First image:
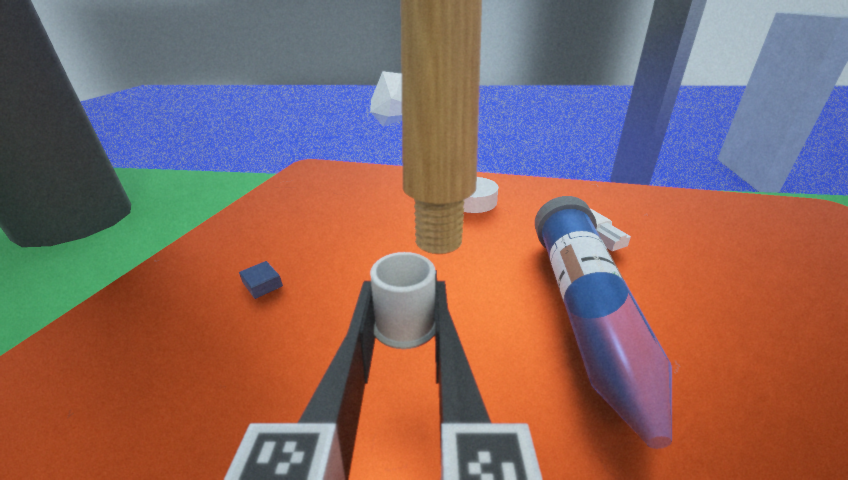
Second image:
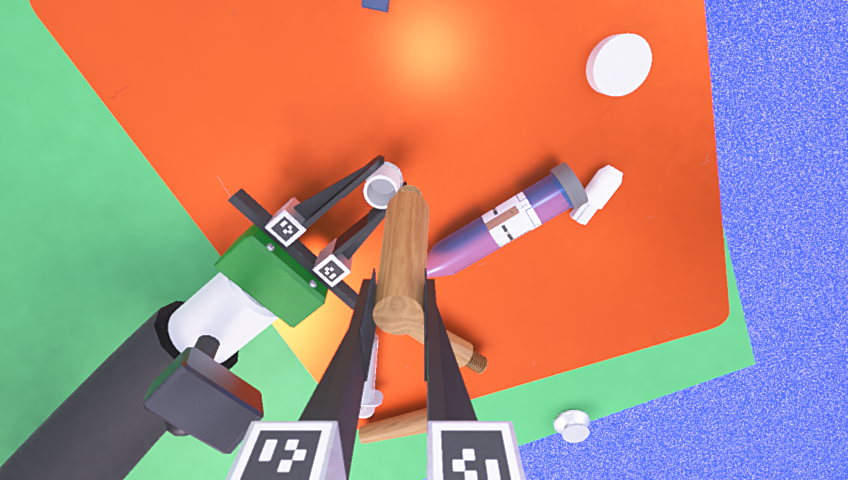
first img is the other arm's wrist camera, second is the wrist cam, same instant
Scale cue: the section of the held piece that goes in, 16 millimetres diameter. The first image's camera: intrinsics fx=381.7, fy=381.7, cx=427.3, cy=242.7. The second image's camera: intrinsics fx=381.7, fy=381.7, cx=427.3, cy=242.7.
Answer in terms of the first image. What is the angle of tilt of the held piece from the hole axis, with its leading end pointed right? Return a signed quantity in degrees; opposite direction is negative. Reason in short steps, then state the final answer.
Leading end at (438, 241)
50 mm back along its center line: (440, 81)
If it were straight, that would be at (441, 81)
The difference has a component of 1.5 px left
At about 3.83 px/mm, that's 1.5 / 3.83 = 0.4 mm
Its back end leans asin(0.4 / 50) = 0° that way
So: 0
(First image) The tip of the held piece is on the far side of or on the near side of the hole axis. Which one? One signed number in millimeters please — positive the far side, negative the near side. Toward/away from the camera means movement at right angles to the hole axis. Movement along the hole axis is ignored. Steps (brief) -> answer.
The first image: leading end at (438, 241), hole at (402, 269)
The second image: leading end at (409, 197), hole at (381, 192)
Let g be the gap along the axis, d the offset away from the first image's camera, and s the offset to the right in the first image
s ≈ 11.7 mm
In the first image it looks 8.7 mm out along the axis: 0.8 g + 0.6 d - 0.04 s = 8.7
In the second image it looks -1.4 mm out along the axis: 0.36 g - 0.77 d + 0.52 s = -1.4
Solving: g = 3.1 mm, d = 11.2 mm
So: 11.2
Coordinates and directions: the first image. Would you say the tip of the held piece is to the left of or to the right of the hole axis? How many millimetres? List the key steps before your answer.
Leading end at (438, 241), hole at (402, 269)
Gap along the axis ≈ 3.0 mm
Pushed straight in, it lands at (438, 249)
Its miss has a component of 36.0 px right
Scale that way ≈ 3.08 px/mm
Offset = 36.0 / 3.08 = 11.7 mm
So: right, 11.7 mm
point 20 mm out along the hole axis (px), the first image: (400, 213)
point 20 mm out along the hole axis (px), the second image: (377, 206)
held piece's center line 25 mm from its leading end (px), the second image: (407, 215)
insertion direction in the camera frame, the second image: [-0.02, -0.47, 0.88]
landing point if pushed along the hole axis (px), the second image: (409, 195)
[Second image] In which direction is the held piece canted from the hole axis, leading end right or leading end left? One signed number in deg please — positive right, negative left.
1
